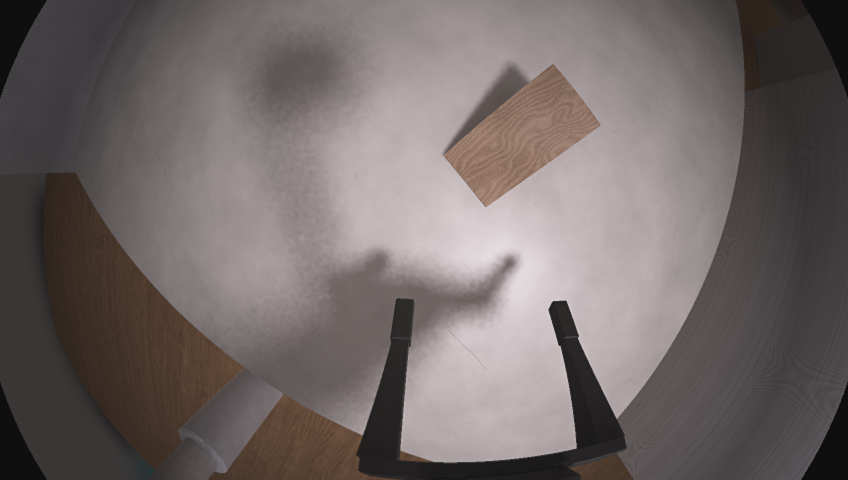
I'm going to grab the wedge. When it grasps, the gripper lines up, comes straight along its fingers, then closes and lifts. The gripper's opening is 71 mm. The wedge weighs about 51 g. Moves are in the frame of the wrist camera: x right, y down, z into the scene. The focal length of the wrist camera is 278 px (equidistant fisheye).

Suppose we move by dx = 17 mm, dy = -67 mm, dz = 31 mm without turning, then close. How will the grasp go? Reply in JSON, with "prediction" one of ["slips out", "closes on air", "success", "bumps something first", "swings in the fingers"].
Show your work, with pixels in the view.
Open fingertips: [444, 182] and [552, 190]
Their height above the table: 11 mm
Way in: clear.
The fingers overlap it by 3 mm from their tips.
They meet a corner or a slope.
That's too steep for friction to hold.
Answer: {"prediction": "slips out"}

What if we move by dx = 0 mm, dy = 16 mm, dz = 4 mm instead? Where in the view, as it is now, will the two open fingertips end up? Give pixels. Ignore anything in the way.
[414, 332] and [544, 332]

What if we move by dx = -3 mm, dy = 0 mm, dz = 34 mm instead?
[411, 291] and [523, 294]
